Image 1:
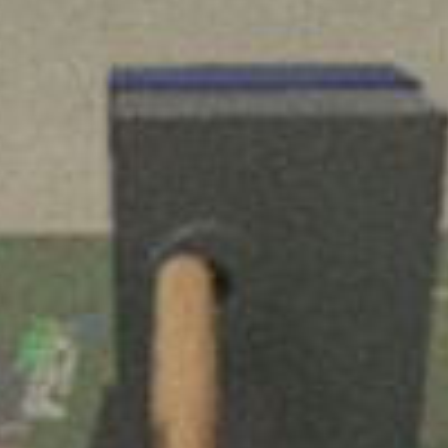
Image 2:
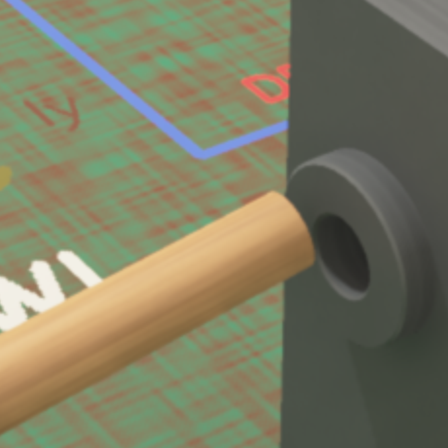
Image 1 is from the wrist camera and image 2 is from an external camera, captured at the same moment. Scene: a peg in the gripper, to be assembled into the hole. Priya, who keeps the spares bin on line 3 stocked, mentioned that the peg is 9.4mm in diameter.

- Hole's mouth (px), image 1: x=207, y=288
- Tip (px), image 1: x=184, y=280
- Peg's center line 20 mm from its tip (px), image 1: x=184, y=340
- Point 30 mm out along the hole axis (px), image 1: x=220, y=352
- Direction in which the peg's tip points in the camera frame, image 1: [0.00, -0.54, 0.84]
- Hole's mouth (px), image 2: x=340, y=256
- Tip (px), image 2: x=290, y=229
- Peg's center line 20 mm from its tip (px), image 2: x=139, y=310
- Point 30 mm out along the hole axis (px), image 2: x=116, y=352
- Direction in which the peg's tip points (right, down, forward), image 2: [0.77, -0.47, 0.44]
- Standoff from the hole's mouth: 4.0 mm
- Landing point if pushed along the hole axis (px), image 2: x=318, y=218
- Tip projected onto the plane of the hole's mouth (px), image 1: x=183, y=273
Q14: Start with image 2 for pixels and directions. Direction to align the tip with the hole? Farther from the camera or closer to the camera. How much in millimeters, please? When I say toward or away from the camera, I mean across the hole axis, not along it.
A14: 1.2 mm closer
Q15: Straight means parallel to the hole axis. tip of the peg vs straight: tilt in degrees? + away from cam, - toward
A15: -8.5°
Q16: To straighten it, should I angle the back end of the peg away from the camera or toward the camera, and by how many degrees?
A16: Toward the camera, 8.5 degrees
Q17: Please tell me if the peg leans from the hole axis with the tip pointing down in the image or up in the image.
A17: Up
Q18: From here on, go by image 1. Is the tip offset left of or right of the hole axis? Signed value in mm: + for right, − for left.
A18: -3.9
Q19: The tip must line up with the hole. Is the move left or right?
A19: Right
